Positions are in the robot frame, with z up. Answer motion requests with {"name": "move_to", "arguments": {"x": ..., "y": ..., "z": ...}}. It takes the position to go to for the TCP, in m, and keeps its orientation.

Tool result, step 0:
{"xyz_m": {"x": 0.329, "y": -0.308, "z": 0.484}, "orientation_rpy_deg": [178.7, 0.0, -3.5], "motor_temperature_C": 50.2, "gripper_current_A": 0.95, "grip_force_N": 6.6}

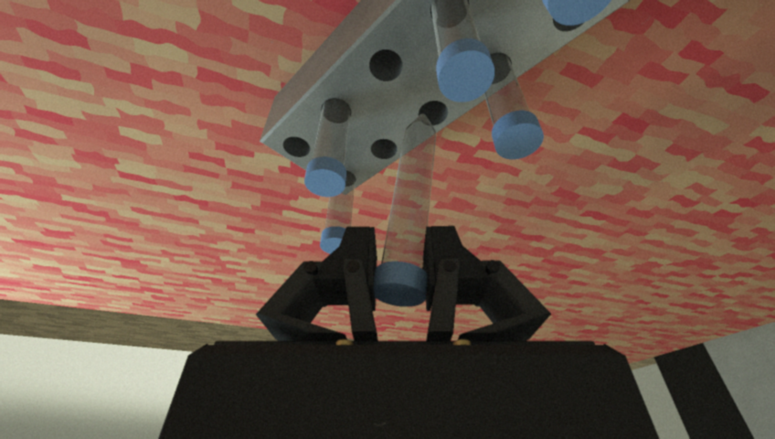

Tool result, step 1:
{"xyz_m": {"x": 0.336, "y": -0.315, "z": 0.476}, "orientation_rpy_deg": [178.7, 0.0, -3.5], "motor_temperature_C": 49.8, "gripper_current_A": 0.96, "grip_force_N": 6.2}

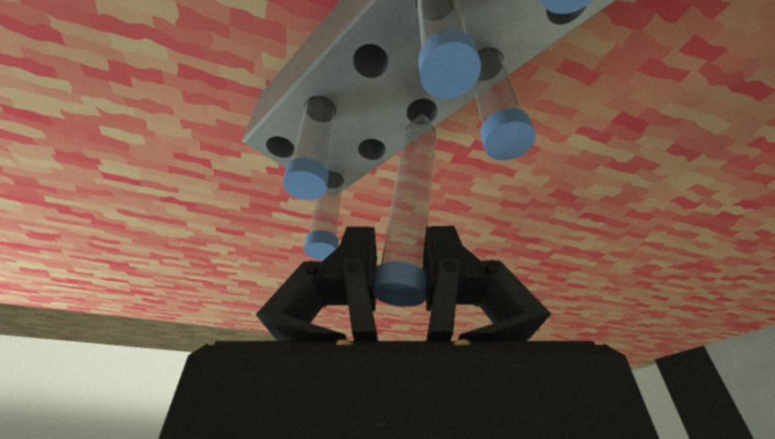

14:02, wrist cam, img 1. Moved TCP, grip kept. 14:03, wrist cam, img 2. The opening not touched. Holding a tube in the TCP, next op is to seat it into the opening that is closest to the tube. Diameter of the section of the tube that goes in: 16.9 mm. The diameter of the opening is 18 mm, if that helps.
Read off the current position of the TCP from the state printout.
{"x": 0.336, "y": -0.315, "z": 0.476}
